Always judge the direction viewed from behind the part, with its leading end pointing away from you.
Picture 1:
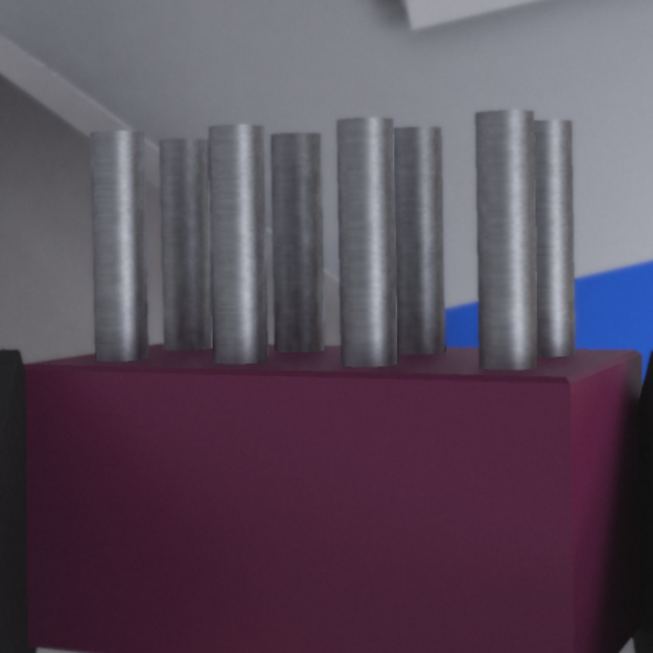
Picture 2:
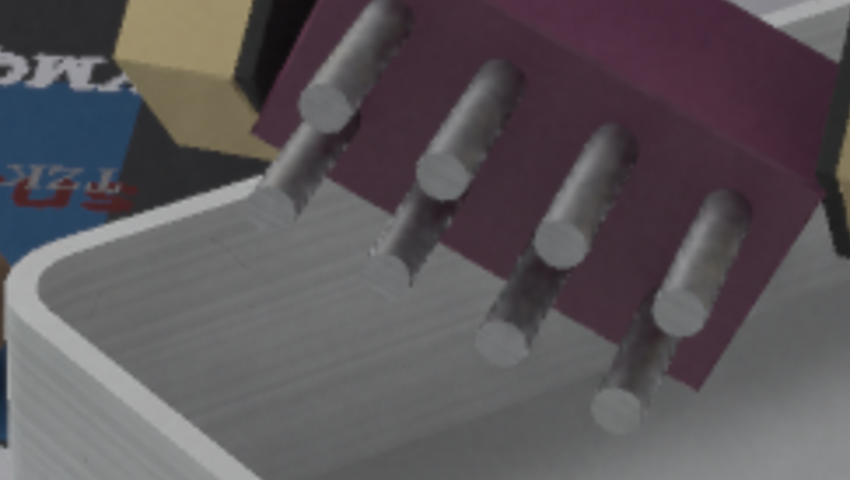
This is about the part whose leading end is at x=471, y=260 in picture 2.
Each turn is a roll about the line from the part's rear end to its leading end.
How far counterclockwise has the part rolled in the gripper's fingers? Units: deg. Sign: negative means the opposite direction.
24
